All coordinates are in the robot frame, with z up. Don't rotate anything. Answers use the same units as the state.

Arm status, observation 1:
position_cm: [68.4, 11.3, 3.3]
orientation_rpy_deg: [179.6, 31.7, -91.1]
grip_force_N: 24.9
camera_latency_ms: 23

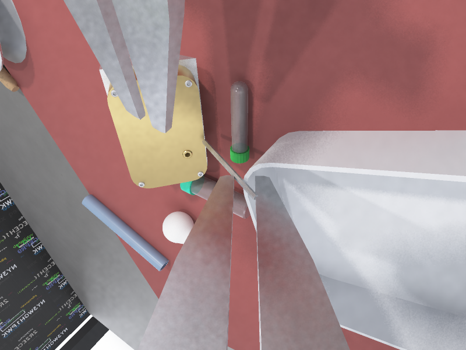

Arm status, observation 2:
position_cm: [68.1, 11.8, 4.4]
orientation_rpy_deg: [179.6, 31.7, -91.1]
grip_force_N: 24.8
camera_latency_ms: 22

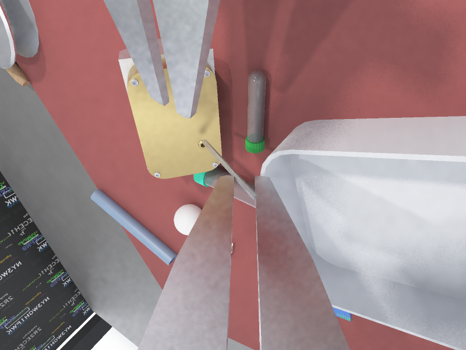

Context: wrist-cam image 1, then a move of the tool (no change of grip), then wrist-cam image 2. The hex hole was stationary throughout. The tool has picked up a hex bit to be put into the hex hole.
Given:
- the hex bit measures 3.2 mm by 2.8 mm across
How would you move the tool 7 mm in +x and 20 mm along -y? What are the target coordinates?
[68.8, 9.8, 4.4]
